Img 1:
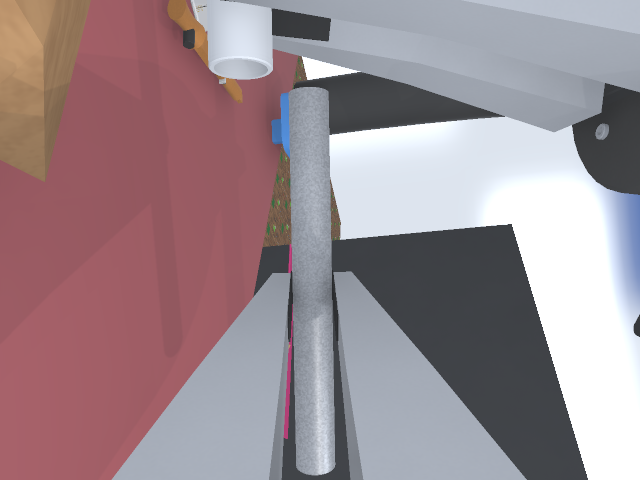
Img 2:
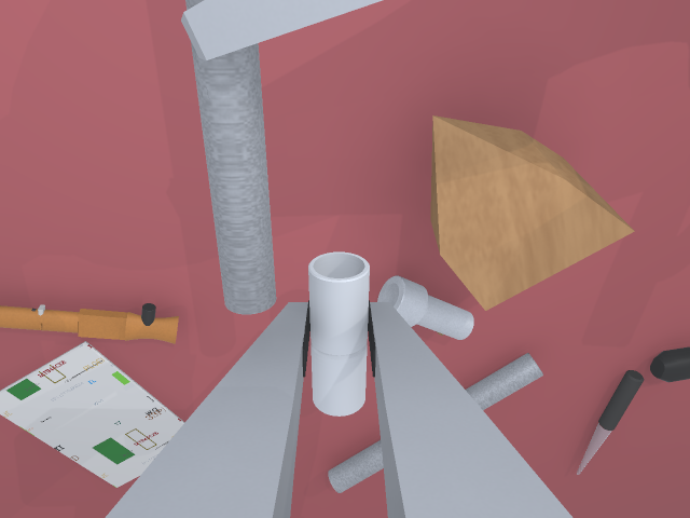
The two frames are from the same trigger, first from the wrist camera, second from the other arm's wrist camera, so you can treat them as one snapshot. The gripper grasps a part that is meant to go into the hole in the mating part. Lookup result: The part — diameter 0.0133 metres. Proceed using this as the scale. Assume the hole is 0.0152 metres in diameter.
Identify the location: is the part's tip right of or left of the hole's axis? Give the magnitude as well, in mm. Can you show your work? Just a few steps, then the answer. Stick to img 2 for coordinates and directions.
Tip at (250, 300), hole at (339, 265)
Gap along the axis ≈ 0.1 mm
Pushed straight in, it lands at (250, 300)
Its miss has a component of 89.5 px left
Scale that way ≈ 3.62 px/mm
Offset = 89.5 / 3.62 = 24.7 mm
Final answer: 24.7 mm left

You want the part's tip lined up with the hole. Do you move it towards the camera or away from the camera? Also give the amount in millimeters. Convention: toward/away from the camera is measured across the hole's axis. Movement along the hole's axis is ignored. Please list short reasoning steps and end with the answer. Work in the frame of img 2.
Img 2: tip at (250, 300), hole at (339, 265)
Img 1: tip at (308, 93), hole at (241, 69)
Let g be the gap along the axis, d the offset away from img 2's camera, and s the offset to the right in img 2
s ≈ -24.7 mm
In img 2 it looks -9.0 mm out along the axis: 0.88 g + 0.48 d + 0.05 s = -9.0
In img 1 it looks 22.0 mm across the axis (right is positive): -0.97 d - 0.23 s = 22.0
Solving: g = 0.4 mm, d = -16.8 mm
Final answer: 16.8 mm away
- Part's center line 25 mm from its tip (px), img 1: (310, 168)
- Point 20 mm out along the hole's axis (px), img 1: (242, 140)
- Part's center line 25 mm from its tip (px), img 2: (241, 211)
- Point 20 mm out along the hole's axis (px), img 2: (339, 201)
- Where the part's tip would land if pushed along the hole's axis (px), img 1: (308, 92)

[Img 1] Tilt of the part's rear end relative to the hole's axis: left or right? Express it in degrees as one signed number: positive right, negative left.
0
